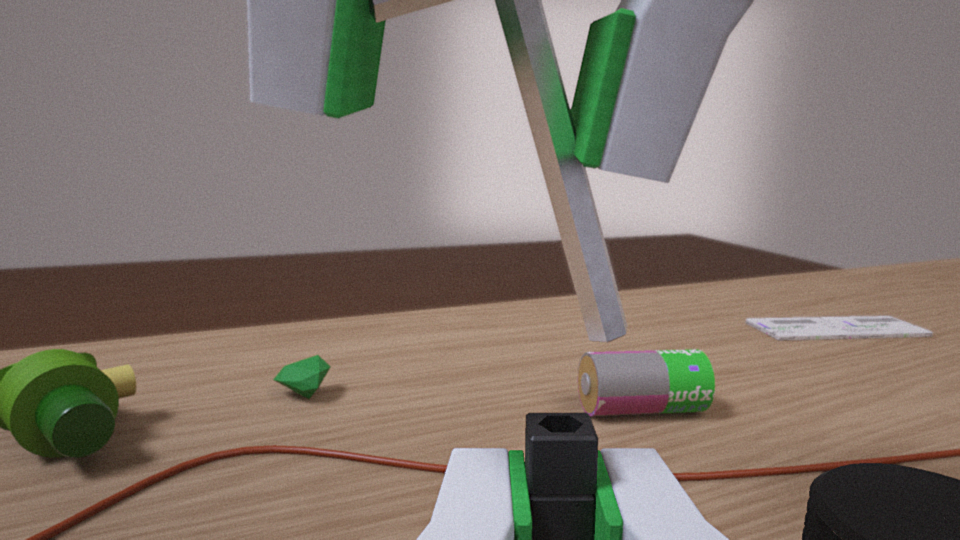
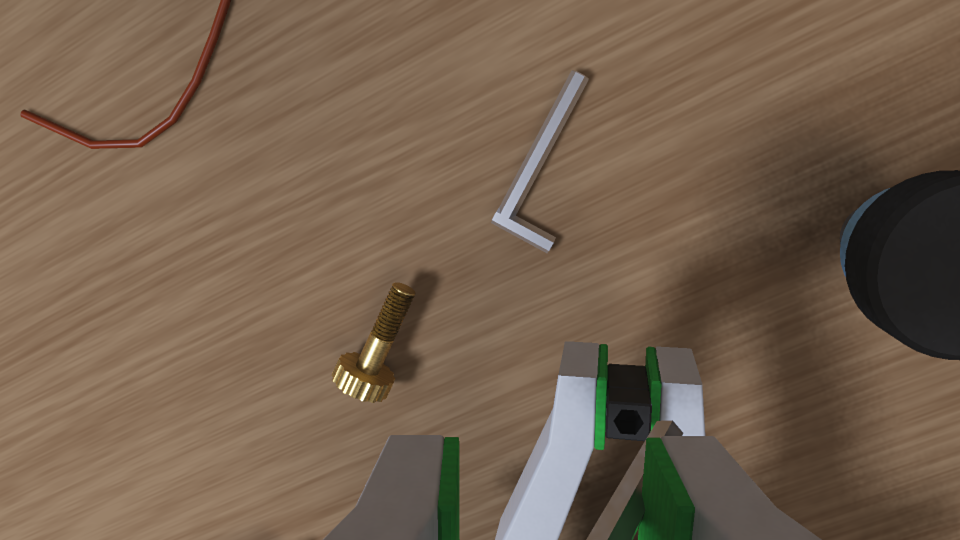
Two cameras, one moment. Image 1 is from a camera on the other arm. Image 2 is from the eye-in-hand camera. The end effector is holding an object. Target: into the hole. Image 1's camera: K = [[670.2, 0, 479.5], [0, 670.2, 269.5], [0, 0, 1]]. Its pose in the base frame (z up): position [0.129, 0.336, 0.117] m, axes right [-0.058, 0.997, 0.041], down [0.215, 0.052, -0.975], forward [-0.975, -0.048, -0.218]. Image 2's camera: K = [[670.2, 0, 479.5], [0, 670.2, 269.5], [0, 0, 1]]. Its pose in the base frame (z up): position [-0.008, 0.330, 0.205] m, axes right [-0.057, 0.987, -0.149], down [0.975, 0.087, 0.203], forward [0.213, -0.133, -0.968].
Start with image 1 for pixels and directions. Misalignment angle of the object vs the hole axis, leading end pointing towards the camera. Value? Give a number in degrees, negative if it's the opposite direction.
-5

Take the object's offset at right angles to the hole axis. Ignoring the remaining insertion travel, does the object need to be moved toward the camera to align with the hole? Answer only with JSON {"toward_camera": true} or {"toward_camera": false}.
{"toward_camera": true}

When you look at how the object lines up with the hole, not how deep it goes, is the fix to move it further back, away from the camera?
No

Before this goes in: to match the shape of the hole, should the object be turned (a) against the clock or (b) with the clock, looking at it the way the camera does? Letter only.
b

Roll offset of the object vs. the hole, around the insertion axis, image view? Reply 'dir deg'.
ccw 15

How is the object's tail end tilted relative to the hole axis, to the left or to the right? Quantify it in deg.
Left, 16 degrees

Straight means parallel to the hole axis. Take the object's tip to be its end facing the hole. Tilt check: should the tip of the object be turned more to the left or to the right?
left

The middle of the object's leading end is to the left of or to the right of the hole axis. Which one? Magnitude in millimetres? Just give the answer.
Right, 5.9 mm

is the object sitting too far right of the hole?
yes
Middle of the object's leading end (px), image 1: (609,335)
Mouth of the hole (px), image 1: (560,423)
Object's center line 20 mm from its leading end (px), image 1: (569,190)
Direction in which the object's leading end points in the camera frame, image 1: [0.29, 0.93, 0.23]
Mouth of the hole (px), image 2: (628,422)
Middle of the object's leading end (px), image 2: (668,432)
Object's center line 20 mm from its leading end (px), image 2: (638,486)
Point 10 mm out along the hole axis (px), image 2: (629,444)
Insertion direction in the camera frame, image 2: [0.19, -0.19, 0.96]
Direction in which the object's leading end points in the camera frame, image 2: [0.47, -0.21, 0.86]
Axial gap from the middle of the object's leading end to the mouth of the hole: 11.0 mm
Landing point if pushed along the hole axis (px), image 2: (663,408)
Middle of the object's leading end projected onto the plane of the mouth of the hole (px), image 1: (605,413)
